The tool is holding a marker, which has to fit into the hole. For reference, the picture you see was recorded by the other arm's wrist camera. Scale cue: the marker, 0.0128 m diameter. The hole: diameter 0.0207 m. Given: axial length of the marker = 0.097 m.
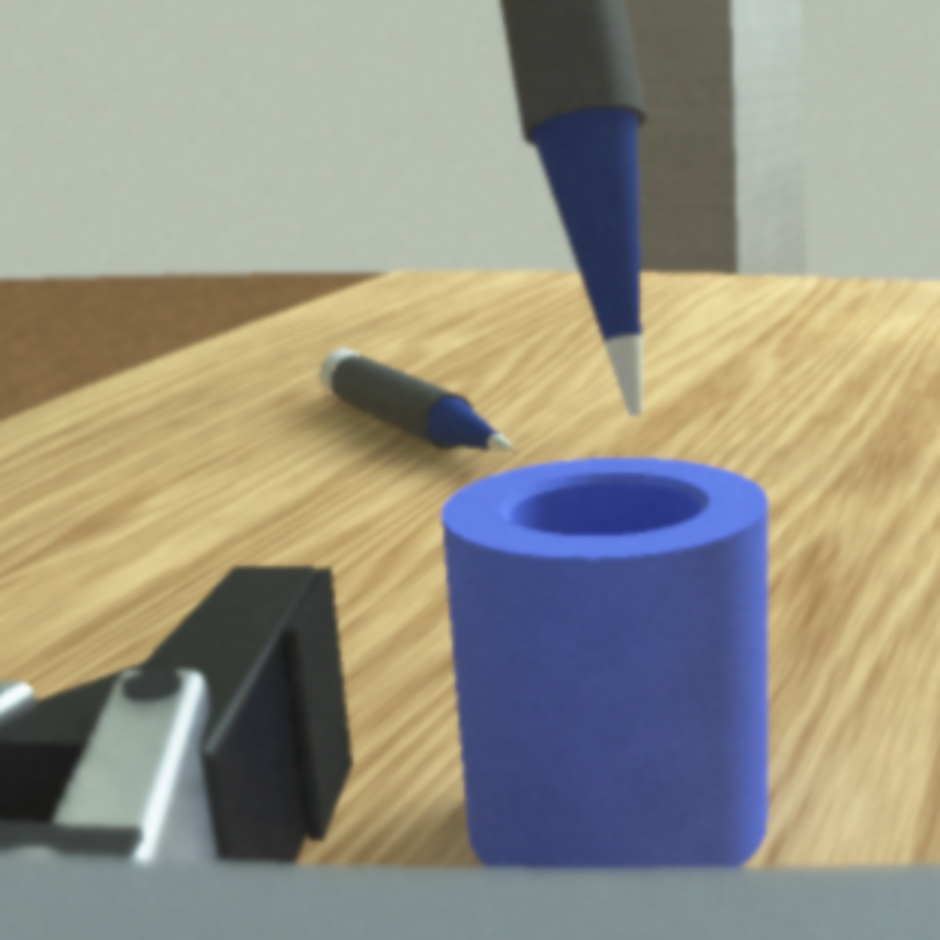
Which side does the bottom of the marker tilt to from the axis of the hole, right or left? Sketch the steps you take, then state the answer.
Bottom at (635, 414)
30 mm back along its center line: (584, 129)
If it were straight, that would be at (625, 109)
The difference has a component of 41.5 px left
At about 10.16 px/mm, that's 41.5 / 10.16 = 4.1 mm
Its tail end leans asin(4.1 / 30) = 8° that way, so its bottom points right
Final answer: right
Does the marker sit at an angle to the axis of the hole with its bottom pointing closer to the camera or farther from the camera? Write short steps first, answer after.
If it were straight, the marker would be seen about 76° from end-on
It's seen about 97° from end-on
Its tail end leans 97 - 76 = 21° farther from the camera, so its bottom points closer to the camera
Final answer: closer
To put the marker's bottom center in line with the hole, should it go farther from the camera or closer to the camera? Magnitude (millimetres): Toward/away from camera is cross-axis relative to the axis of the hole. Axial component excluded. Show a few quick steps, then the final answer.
Bottom at (635, 414), hole at (604, 502)
Gap along the axis ≈ 12.2 mm
Pushed straight in, it lands at (639, 531)
Its miss has a component of 30.1 px closer to the camera
Scale that way ≈ 2.97 px/mm
Offset = 30.1 / 2.97 = 10.1 mm
Final answer: farther, 10.1 mm
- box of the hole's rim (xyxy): [509, 475, 700, 533]
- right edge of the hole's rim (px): (700, 499)
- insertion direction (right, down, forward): [0.03, 0.94, 0.33]
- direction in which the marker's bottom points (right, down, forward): [0.17, 0.98, -0.04]
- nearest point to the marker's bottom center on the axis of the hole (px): (600, 392)
